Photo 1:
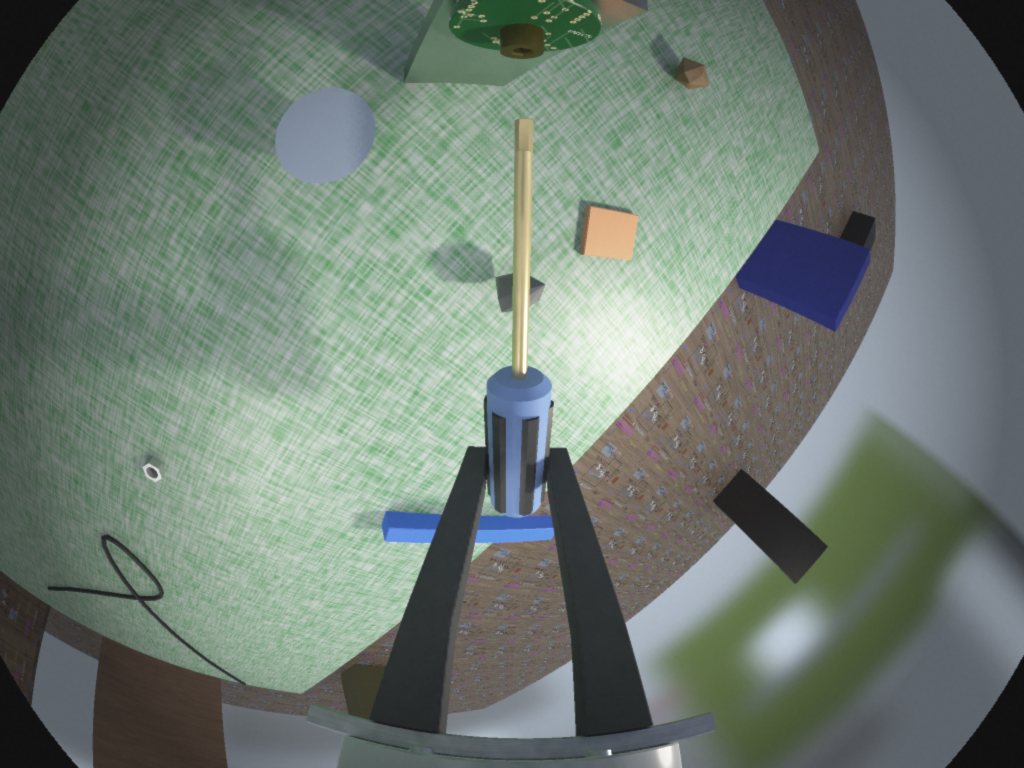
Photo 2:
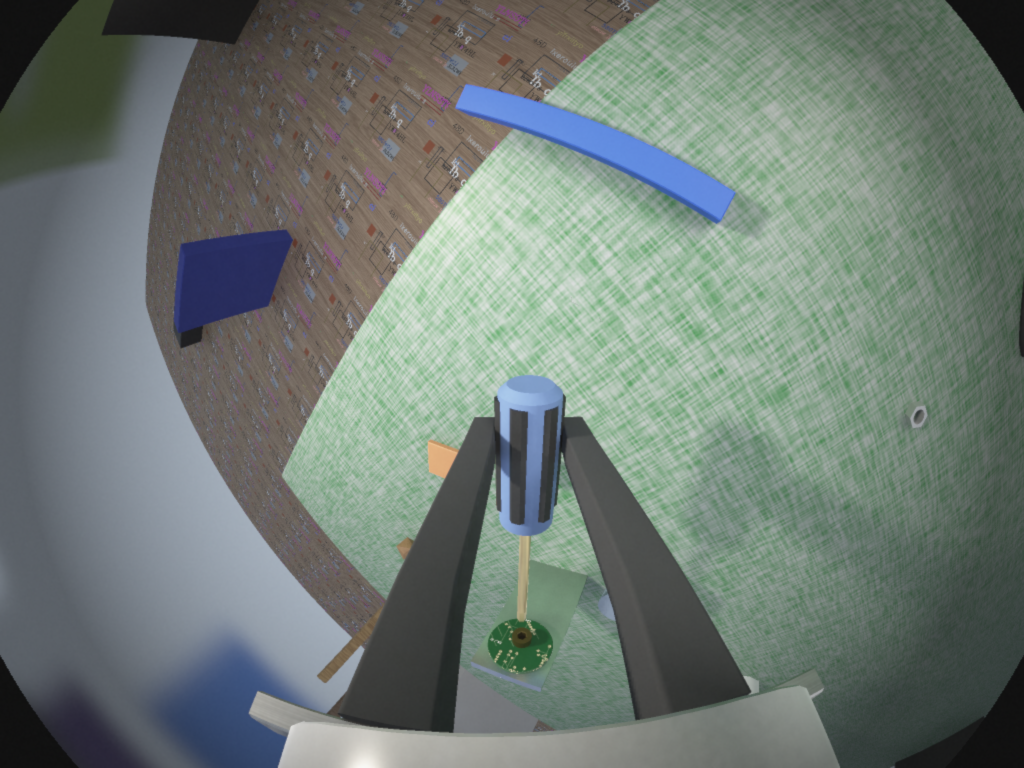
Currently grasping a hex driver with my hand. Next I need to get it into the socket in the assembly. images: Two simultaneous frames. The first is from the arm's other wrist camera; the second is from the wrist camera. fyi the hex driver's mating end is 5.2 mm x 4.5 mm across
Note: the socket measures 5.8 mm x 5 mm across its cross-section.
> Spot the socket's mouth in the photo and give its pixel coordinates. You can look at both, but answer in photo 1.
(521, 52)

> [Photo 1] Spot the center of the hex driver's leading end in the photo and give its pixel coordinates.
(524, 119)

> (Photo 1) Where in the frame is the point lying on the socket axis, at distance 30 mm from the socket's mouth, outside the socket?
(521, 146)

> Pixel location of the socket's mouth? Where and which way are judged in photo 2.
(522, 635)

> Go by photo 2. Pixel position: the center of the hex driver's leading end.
(521, 618)

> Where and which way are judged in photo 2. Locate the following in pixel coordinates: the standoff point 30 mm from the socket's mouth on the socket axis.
(523, 611)

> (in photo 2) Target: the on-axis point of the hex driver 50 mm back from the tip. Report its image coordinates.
(523, 567)

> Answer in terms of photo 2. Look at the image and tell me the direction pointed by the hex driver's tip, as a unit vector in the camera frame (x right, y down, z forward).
[-0.01, 0.93, 0.38]

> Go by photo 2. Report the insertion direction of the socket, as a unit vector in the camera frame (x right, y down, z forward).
[0.00, 0.93, 0.37]

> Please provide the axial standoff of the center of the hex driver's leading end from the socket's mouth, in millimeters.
21.7 mm

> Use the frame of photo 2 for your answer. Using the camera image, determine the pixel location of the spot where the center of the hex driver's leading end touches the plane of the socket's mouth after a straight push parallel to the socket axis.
(520, 635)

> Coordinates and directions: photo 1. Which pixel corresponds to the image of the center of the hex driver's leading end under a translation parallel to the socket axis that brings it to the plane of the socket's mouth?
(524, 52)

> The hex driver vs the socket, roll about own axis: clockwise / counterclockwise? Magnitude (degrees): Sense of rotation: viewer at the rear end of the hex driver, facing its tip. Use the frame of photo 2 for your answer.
Can't tell exactly from this view: probably between 16° counterclockwise and 51° counterclockwise. I'd look again from closer, or from another side.

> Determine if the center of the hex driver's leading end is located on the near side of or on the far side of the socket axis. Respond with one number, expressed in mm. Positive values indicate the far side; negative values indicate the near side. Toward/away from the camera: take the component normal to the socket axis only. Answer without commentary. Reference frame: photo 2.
0.2

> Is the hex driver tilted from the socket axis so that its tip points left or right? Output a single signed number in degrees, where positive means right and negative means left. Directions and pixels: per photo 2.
0

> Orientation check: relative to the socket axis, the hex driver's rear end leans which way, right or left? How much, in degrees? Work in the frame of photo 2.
0°
